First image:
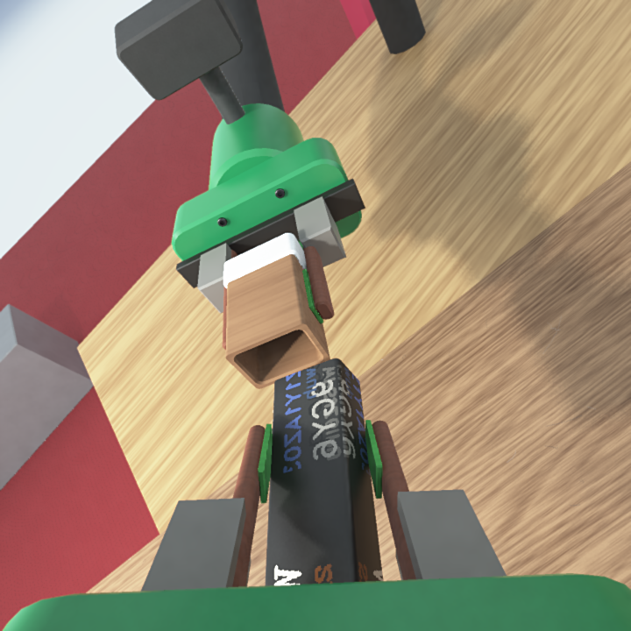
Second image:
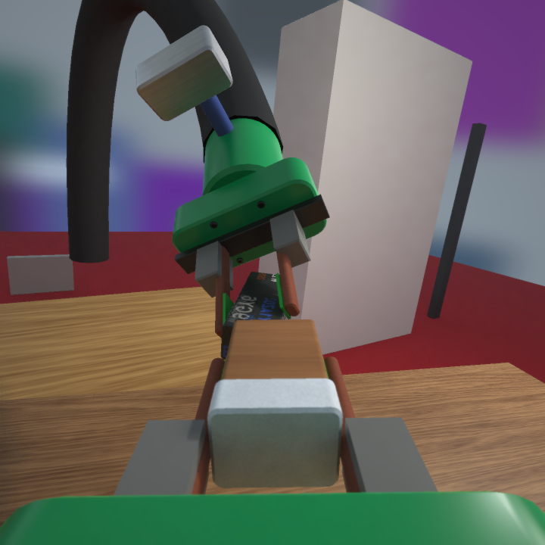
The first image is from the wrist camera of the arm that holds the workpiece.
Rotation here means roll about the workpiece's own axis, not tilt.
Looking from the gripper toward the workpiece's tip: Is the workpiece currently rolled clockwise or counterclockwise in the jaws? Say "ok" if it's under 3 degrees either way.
counterclockwise

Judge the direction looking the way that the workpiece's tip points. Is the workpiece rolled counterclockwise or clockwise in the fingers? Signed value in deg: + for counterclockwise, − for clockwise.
29
